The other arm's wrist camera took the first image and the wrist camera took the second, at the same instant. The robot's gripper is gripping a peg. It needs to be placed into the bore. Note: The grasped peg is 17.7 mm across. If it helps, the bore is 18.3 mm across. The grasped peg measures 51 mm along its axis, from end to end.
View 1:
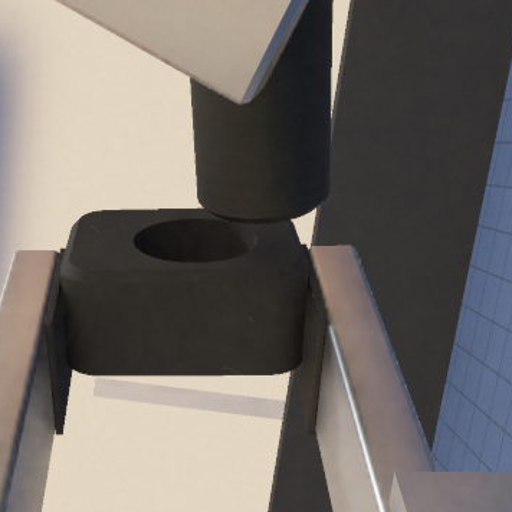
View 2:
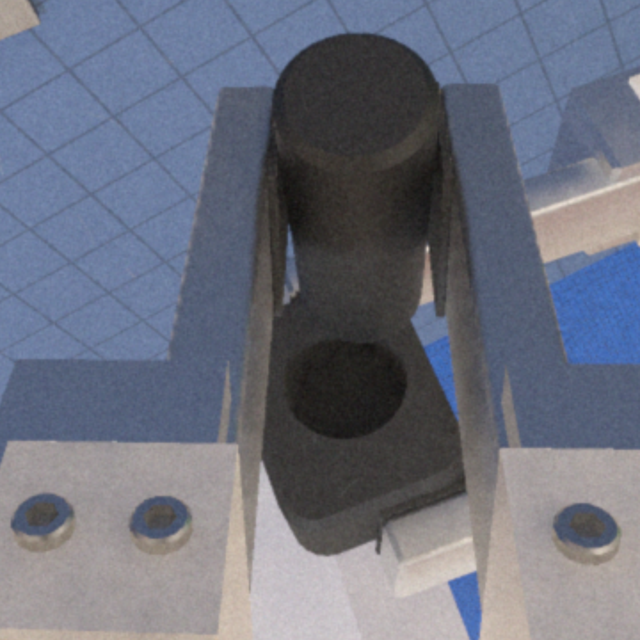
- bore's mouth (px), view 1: (195, 239)
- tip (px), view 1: (262, 202)
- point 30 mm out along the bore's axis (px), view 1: (196, 25)
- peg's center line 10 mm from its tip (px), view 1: (261, 130)
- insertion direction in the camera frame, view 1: [0.04, 0.88, 0.47]
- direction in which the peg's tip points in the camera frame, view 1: [0.11, 0.85, 0.51]
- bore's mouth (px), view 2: (344, 379)
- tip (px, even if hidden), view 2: (360, 289)
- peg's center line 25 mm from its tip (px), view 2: (358, 209)
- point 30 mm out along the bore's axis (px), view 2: (321, 290)
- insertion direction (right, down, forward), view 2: [0.17, 0.48, 0.86]
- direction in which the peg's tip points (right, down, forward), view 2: [0.10, 0.44, 0.89]
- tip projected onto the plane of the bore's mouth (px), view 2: (364, 311)
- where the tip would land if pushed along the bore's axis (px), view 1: (260, 255)
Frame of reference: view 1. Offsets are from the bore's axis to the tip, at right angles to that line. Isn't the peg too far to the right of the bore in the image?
Yes
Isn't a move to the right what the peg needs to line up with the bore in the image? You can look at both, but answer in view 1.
No
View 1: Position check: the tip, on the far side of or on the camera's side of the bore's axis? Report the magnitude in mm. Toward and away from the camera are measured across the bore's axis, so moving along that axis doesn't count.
6.2 mm to the camera's side
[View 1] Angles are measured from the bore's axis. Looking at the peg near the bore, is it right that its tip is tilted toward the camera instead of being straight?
No
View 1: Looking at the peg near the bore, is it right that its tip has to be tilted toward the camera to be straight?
Yes
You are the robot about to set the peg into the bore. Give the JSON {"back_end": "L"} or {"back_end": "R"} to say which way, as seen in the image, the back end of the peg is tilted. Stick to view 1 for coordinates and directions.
{"back_end": "L"}
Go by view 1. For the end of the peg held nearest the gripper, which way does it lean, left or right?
left
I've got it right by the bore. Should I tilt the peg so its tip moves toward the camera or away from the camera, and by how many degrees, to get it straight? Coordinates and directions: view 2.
Tip toward the camera, 3°
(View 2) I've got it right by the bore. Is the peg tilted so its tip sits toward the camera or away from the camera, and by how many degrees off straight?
Tip away from the camera, 3°
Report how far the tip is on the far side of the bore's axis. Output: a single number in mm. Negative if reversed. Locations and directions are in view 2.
10.1
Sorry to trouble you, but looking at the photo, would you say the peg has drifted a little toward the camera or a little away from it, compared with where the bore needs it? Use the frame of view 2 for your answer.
away
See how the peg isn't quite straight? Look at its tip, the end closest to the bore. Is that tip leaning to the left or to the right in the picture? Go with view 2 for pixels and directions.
Left
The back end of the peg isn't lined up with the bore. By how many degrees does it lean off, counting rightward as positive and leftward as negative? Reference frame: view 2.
+3°
